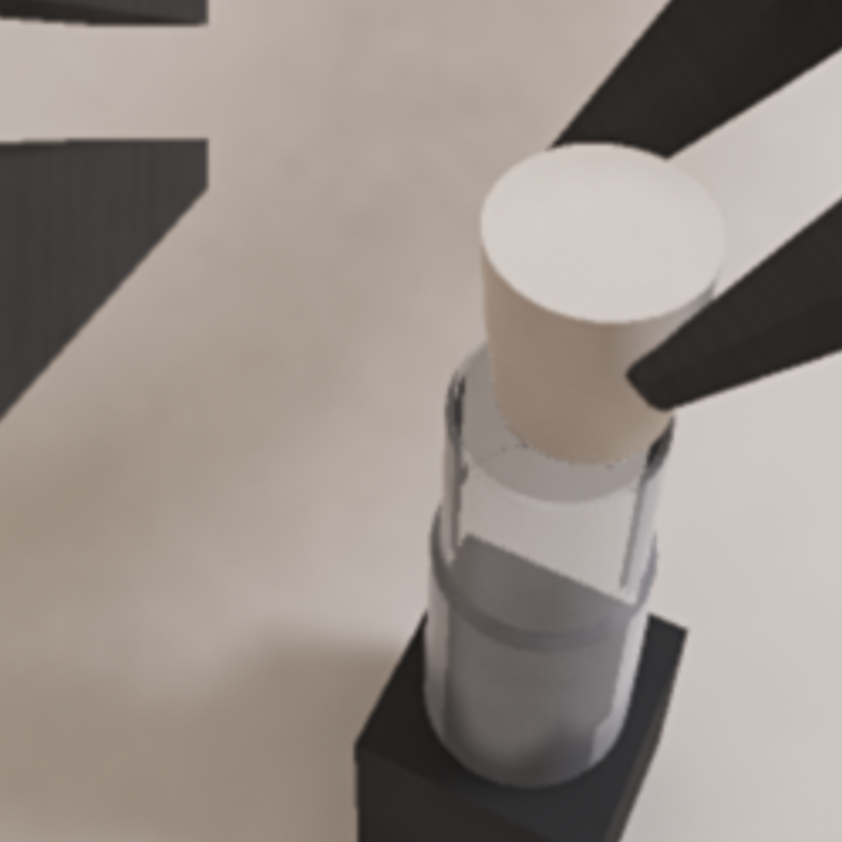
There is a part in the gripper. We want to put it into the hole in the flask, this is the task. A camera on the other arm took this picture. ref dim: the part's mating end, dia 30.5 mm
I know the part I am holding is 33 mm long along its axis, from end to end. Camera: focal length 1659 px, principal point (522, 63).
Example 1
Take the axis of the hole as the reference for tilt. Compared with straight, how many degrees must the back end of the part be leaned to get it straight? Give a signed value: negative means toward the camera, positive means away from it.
-3.9°
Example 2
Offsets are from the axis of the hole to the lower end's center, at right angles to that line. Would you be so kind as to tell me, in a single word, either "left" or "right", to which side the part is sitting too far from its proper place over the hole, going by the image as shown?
right
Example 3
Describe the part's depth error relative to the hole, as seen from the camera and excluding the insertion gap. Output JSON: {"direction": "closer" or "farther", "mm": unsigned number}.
{"direction": "farther", "mm": 2}
